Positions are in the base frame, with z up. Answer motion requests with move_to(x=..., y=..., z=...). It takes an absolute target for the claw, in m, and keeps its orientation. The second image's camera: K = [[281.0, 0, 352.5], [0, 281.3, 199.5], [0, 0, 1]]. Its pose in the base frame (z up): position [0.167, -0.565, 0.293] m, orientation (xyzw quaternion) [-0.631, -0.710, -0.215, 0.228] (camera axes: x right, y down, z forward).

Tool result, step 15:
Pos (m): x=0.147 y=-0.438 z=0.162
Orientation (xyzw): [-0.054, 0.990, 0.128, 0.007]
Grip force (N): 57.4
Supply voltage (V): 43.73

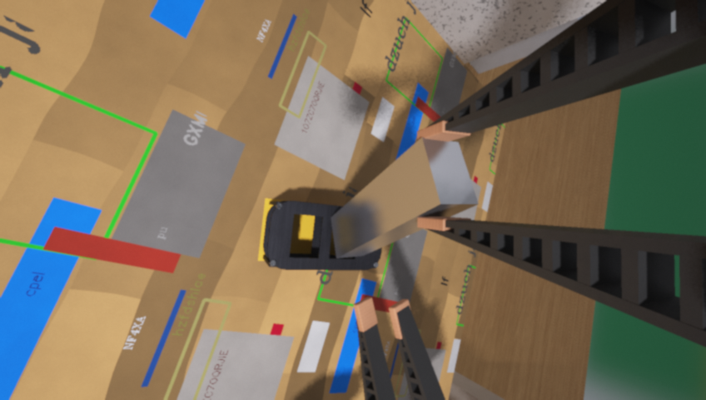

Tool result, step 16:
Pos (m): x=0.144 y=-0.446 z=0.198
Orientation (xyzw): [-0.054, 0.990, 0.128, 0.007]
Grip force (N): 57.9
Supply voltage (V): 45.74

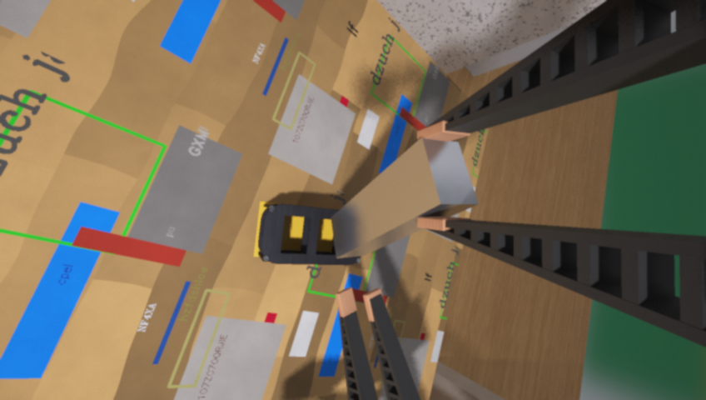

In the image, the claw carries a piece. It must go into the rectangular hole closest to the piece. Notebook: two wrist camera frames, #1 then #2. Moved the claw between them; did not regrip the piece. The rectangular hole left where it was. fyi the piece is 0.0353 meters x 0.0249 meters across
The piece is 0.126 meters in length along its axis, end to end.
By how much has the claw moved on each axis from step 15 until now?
x=-0.003 y=-0.008 z=0.036
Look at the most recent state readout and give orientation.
[-0.054, 0.990, 0.128, 0.007]
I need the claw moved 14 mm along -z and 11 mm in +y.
move_to(x=0.144, y=-0.435, z=0.184)
